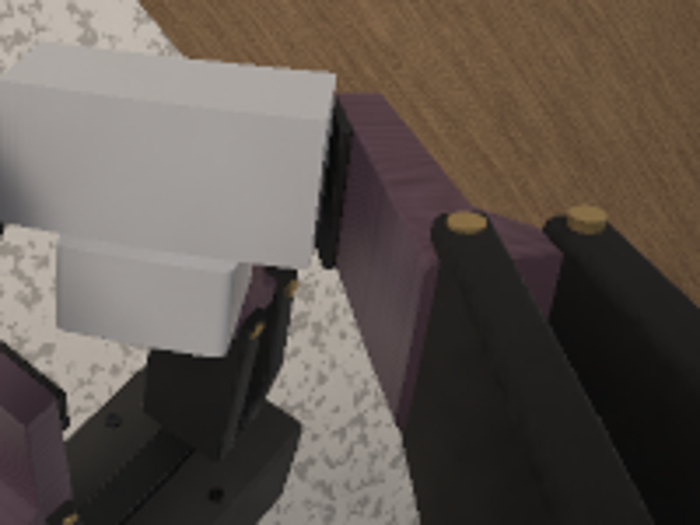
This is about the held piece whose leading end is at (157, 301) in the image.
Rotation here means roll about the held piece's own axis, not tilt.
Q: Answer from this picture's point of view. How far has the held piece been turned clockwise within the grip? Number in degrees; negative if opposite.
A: 14

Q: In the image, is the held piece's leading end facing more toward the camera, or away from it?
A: away
